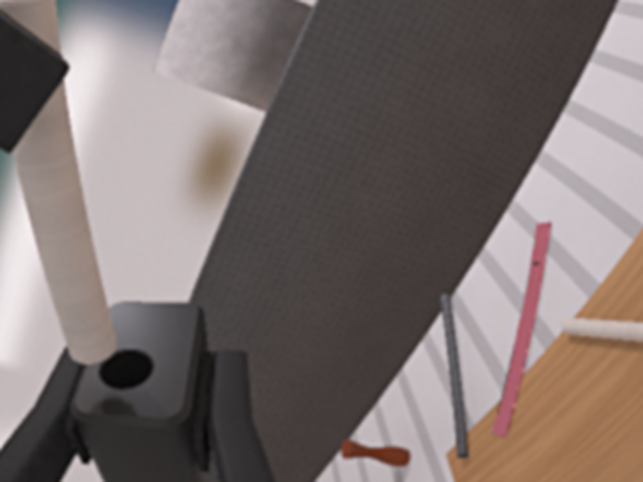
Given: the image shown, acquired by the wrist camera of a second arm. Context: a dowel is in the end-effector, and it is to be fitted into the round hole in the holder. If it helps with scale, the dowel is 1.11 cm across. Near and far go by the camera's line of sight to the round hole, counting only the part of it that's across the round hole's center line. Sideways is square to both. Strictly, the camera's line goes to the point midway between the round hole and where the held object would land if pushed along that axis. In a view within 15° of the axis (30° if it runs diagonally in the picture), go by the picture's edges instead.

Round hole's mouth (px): [126, 368]
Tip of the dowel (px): [93, 349]
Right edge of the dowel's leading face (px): [113, 343]
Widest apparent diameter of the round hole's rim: 53 px
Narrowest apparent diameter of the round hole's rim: 37 px
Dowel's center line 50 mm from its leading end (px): [40, 132]
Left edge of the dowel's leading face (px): [74, 354]
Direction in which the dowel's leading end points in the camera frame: [-0.01, 0.84, 0.54]
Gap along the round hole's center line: 8.1 mm
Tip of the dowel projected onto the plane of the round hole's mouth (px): [101, 374]
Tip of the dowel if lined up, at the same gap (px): [119, 343]
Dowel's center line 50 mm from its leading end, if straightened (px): [40, 132]

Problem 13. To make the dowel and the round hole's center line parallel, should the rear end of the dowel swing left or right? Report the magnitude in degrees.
0.0 degrees

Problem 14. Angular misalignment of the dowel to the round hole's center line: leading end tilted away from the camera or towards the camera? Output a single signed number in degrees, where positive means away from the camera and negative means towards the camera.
0.0

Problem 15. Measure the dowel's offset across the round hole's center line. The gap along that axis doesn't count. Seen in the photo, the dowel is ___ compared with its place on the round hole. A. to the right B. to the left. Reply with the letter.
B

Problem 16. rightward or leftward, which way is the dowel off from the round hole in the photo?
leftward
